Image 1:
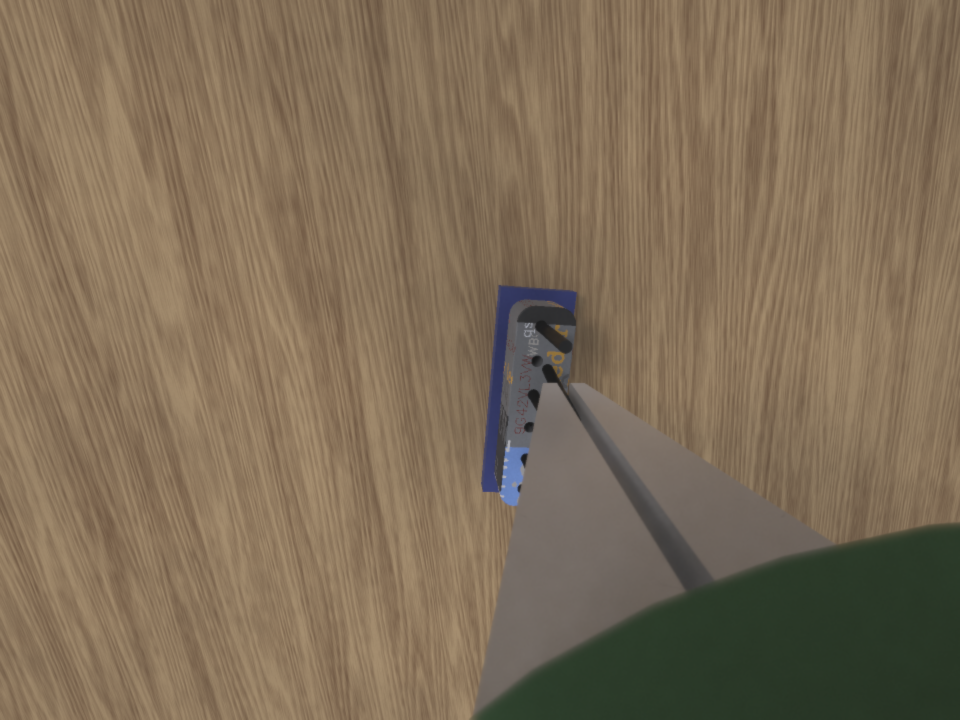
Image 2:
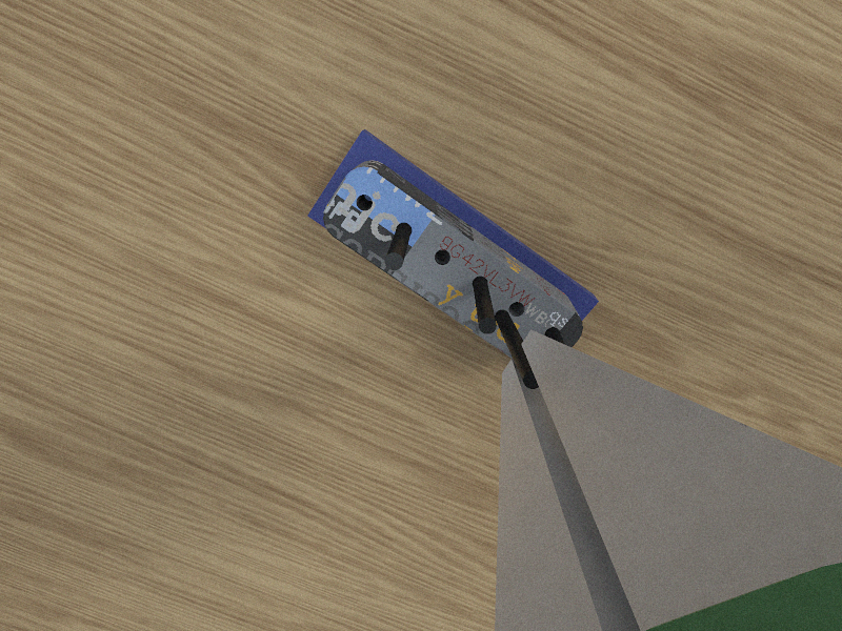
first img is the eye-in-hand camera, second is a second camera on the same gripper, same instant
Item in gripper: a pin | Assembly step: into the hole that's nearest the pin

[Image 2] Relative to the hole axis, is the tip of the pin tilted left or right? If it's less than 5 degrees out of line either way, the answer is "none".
none
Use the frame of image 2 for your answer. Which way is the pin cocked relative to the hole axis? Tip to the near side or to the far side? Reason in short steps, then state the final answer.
Tip at x=501, y=316
50 mm back along its center line: x=529, y=371
If it were straight, that would be at x=519, y=387
The difference has a component of 12.9 px to the near side
At about 3.78 px/mm, that's 12.9 / 3.78 = 3.4 mm
Its tail end leans asin(3.4 / 50) = 4° that way, so its tip points to the far side
So: Far side
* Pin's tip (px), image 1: x=547, y=369
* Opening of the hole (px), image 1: x=537, y=361
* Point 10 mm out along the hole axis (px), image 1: x=542, y=367
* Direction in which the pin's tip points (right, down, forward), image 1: [0.00, -0.26, 0.97]
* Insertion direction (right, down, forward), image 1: [-0.09, -0.25, 0.96]
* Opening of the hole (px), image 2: x=516, y=309
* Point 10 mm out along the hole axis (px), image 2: x=520, y=320
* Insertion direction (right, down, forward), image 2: [0.04, -0.34, 0.94]
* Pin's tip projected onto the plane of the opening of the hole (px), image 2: x=501, y=314
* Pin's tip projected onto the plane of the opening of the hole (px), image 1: x=546, y=368
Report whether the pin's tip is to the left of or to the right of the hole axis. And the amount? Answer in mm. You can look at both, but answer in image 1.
Right, 4.1 mm
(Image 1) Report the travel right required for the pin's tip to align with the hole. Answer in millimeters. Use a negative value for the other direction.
-4.1
